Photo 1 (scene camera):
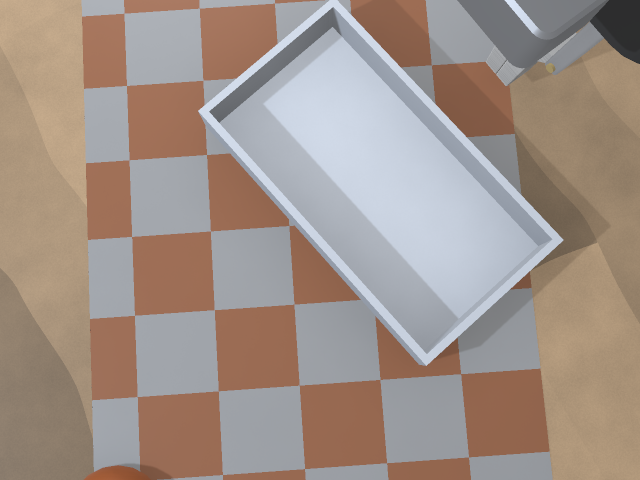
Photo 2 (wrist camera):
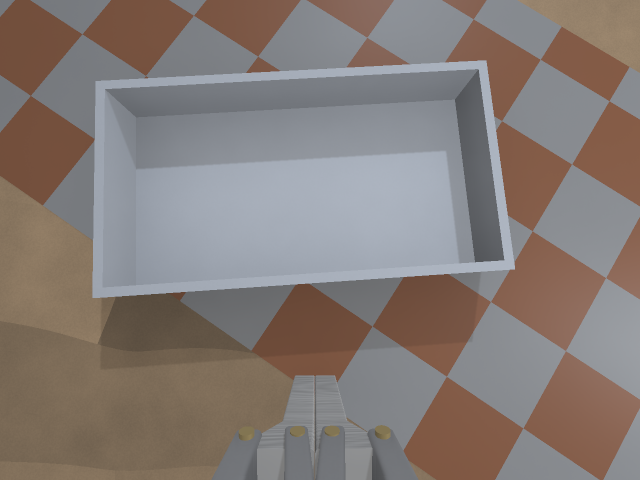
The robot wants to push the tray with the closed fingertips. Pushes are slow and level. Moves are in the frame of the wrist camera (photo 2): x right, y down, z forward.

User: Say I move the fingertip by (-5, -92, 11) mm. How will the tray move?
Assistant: It slides along with almost no turn.

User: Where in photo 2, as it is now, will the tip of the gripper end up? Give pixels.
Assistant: (303, 186)
